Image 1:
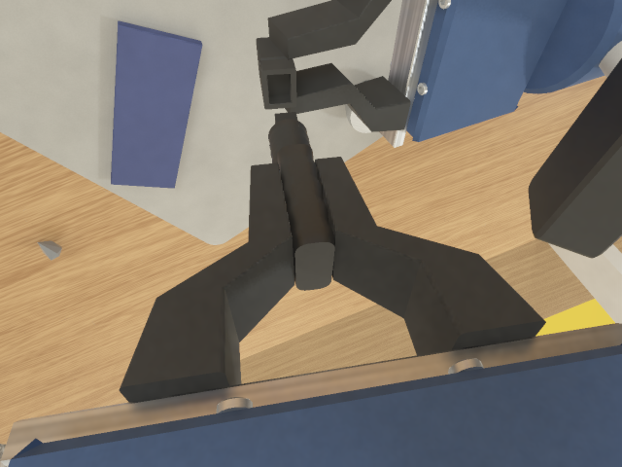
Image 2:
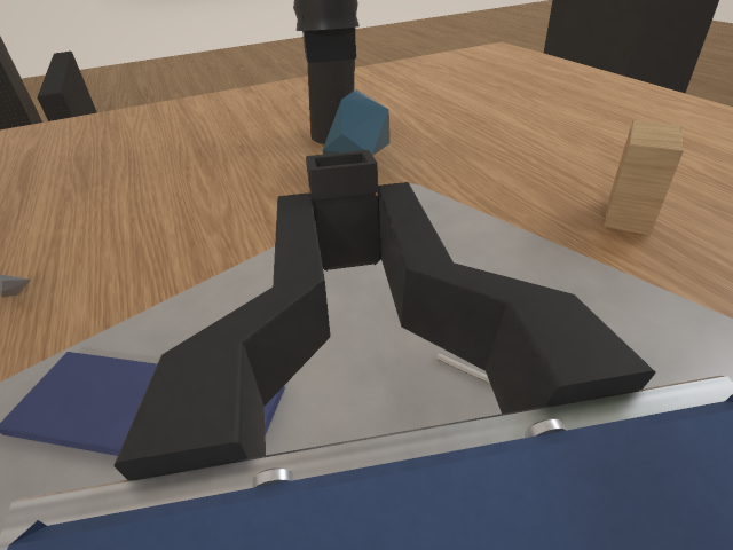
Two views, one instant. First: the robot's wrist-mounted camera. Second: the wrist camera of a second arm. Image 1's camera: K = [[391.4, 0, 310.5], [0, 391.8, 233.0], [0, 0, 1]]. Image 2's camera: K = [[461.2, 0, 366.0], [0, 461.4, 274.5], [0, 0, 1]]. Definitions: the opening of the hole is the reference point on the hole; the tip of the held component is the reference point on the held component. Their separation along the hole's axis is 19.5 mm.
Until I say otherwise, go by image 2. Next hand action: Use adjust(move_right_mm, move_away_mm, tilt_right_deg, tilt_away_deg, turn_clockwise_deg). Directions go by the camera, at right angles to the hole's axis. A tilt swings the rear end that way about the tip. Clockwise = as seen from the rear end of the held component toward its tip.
adjust(0.2, -0.4, 0, 0, 0)
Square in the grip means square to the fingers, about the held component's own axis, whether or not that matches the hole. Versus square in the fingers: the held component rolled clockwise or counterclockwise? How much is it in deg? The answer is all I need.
0°
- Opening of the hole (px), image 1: [279, 89]
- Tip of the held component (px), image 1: [285, 125]
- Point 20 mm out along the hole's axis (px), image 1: [287, 125]
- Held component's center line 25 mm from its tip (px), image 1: [297, 181]
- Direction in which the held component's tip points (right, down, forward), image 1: [-0.16, -0.77, 0.61]
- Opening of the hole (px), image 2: [340, 159]
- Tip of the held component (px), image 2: [330, 59]
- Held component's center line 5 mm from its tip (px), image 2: [328, 31]
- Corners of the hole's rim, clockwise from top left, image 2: [314, 157], [361, 152], [367, 161], [316, 166]
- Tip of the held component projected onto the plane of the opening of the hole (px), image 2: [339, 159]
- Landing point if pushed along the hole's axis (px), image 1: [278, 90]
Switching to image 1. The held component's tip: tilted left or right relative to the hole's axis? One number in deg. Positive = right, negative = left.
0
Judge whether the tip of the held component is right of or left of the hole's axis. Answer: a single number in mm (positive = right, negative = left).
-0.4
